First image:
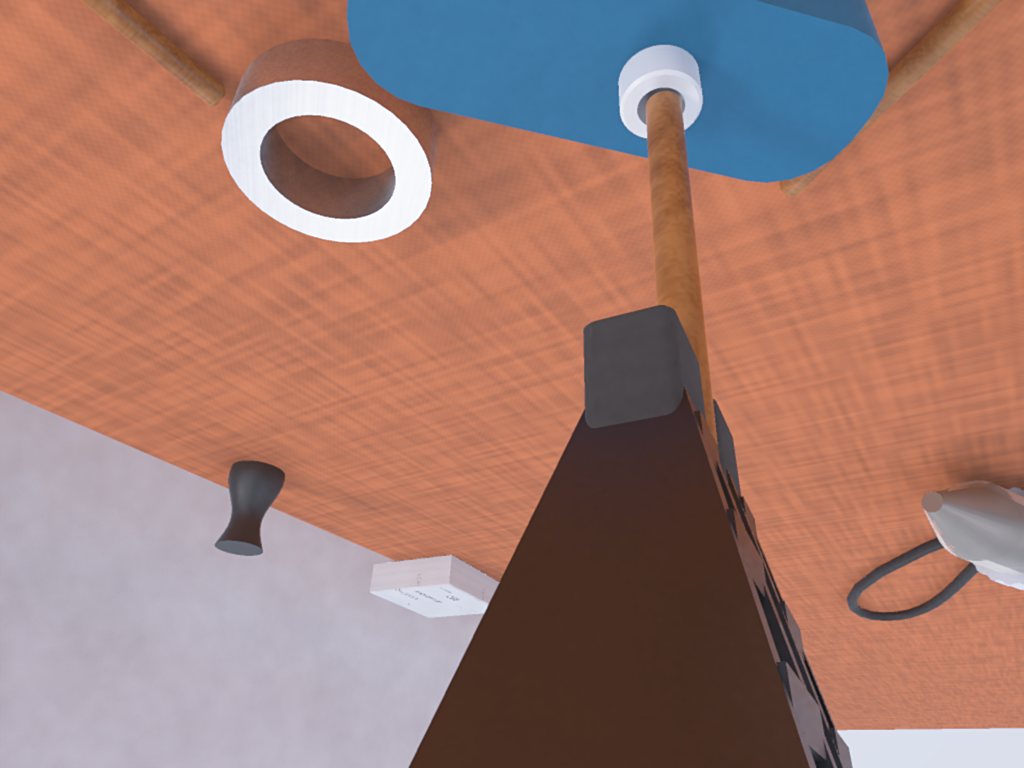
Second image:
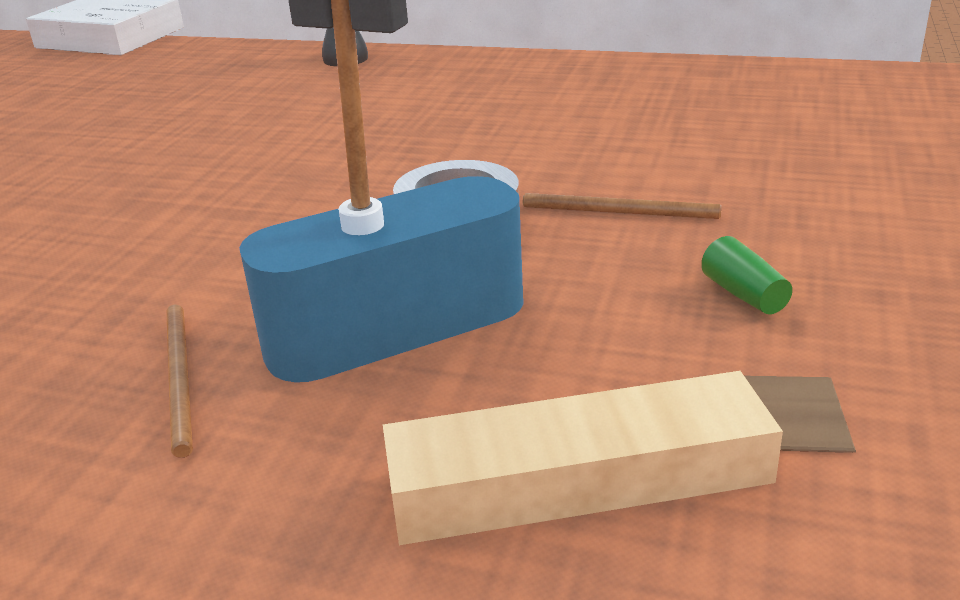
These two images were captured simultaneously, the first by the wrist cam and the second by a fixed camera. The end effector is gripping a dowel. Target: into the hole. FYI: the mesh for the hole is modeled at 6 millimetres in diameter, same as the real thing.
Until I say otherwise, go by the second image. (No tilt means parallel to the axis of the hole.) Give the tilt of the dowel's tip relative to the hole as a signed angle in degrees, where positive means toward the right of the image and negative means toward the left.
-2.0°

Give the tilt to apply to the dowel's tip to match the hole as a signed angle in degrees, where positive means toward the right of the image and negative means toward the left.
+2.0°

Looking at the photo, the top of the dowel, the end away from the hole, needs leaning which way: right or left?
left

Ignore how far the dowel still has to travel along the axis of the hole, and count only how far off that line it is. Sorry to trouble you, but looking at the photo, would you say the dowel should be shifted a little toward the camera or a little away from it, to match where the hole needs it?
away

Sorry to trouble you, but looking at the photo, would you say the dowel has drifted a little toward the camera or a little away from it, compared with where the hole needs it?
toward

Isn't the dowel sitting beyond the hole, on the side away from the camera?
No
